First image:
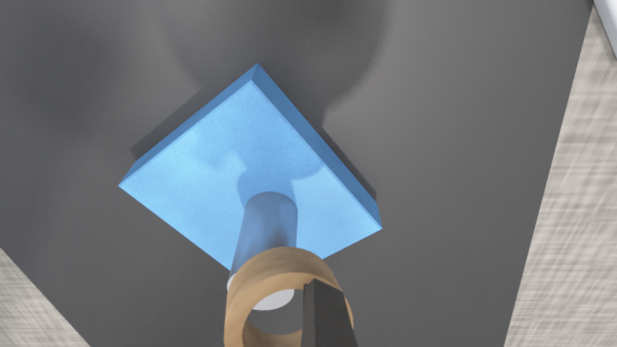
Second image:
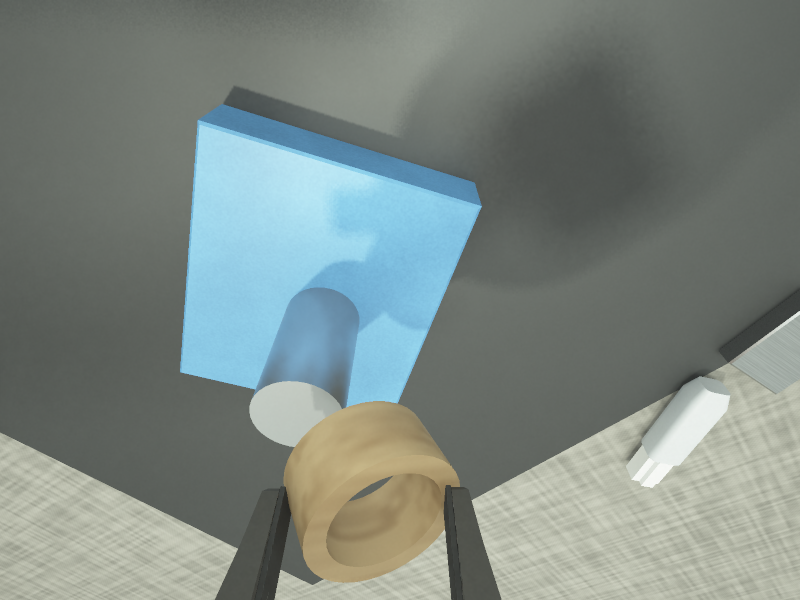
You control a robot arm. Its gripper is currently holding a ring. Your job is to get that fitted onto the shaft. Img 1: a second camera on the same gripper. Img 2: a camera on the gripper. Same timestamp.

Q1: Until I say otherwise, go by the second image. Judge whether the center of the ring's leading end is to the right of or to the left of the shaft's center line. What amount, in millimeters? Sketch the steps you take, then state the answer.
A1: Leading end at [357, 461], shaft at [297, 416]
Gap along the axis ≈ 12.3 mm
Pushed straight on, it lands at [362, 417]
Its miss has a component of 64.7 px to the right
Scale that way ≈ 4.33 px/mm
Offset = 64.7 / 4.33 = 14.9 mm
So: right, 14.9 mm

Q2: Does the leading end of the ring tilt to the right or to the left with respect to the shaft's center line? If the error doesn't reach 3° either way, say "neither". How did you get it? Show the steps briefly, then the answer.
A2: Leading end at [357, 461]
10 mm back along its center line: [374, 497]
If it were straight, that would be at [352, 504]
The difference has a component of 20.5 px to the right
At about 5.14 px/mm, that's 20.5 / 5.14 = 4.0 mm
Its rear end leans asin(4.0 / 10) = 24° that way, so its leading end points to the left
So: left

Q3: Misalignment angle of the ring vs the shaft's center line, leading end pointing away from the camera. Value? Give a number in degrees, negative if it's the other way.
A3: 10

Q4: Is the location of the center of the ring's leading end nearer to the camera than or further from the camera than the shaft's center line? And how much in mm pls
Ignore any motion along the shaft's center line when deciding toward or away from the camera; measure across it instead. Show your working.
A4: The second image: leading end at [357, 461], shaft at [297, 416]
The first image: leading end at [283, 298], shaft at [260, 289]
Let g be the gap along the axis, d the offset away from the second image's camera, and s the offset to the right in the second image
s ≈ 14.9 mm
In the second image it looks 6.2 mm out along the axis: 0.75 g + 0.66 d - 0.06 s = 6.2
In the first image it looks 6.7 mm across the axis (right is positive): 0.79 d + 0.62 s = 6.7
Solving: g = 12.3 mm, d = -3.2 mm
So: nearer, 3.2 mm

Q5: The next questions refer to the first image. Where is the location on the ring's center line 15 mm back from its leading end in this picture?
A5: [290, 330]

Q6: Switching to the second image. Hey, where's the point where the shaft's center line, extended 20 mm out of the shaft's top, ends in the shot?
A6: [276, 492]

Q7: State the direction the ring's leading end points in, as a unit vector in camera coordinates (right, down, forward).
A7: [-0.40, -0.44, 0.80]

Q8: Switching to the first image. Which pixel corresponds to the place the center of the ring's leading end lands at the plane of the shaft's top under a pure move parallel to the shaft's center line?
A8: [286, 264]
